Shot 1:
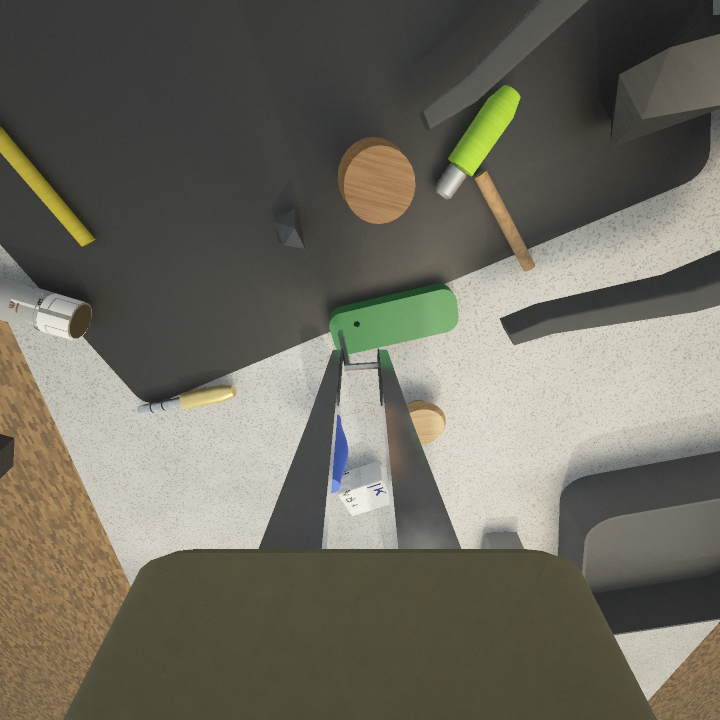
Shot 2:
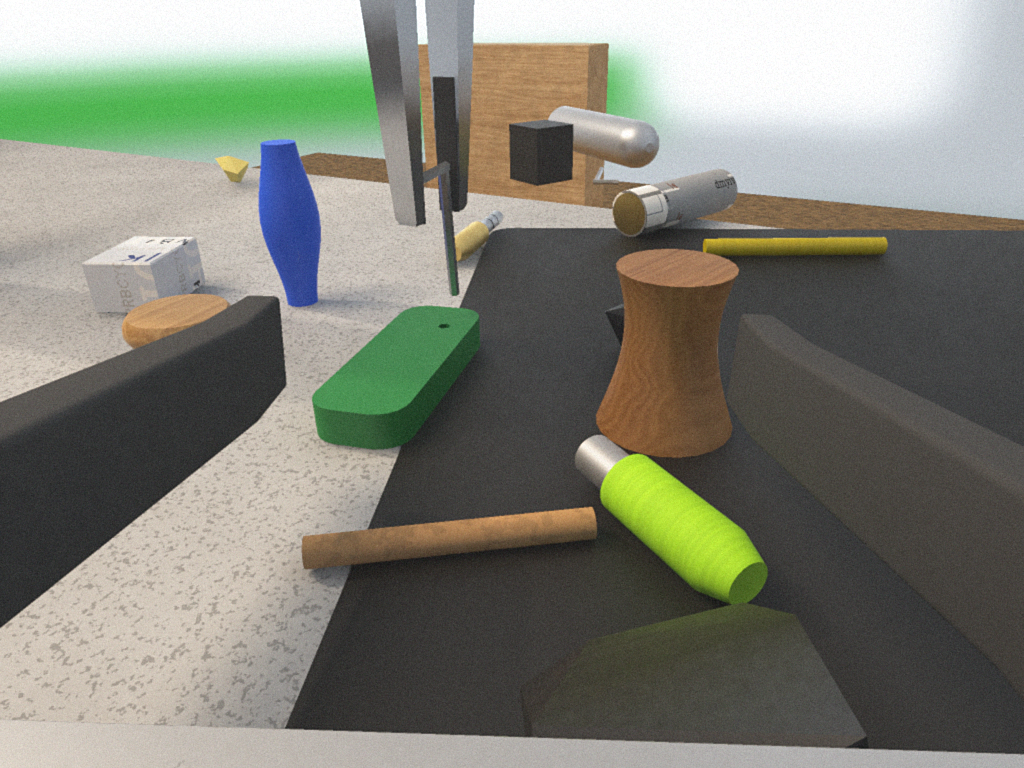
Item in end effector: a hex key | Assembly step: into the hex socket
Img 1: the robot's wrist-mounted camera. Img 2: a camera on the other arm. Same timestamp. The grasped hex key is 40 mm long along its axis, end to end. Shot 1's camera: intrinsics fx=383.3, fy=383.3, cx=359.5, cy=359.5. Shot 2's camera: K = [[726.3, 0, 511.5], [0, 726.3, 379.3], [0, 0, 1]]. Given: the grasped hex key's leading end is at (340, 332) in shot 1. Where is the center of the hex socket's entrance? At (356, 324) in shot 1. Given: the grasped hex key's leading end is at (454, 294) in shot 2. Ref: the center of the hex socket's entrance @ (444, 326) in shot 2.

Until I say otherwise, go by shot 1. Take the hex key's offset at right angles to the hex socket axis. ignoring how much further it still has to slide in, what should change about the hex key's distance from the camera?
make it closer

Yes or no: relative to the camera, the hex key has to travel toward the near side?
Yes

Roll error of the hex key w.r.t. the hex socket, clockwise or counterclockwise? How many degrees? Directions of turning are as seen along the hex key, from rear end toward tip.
Can't tell exactly from this view: somewhere between 43 degrees clockwise and 9 degrees clockwise. I'd look again from closer, or from another side.

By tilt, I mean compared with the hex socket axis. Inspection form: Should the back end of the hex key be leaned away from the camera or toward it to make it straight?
The back end should be leaned 2° away from the camera.

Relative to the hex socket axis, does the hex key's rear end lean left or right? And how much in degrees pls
right, 6 degrees

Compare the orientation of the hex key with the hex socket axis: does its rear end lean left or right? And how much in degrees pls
right, 6 degrees
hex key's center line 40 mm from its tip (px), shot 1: (348, 368)
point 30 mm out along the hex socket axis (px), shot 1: (358, 350)
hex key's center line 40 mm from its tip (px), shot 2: (442, 163)
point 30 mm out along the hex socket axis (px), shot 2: (437, 227)
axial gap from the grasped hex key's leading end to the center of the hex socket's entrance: 6.9 mm
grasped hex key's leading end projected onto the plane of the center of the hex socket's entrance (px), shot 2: (455, 315)
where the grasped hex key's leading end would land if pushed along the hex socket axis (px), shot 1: (340, 326)

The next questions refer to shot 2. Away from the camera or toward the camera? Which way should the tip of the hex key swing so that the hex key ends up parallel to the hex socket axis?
toward

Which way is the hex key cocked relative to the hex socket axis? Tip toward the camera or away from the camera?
away
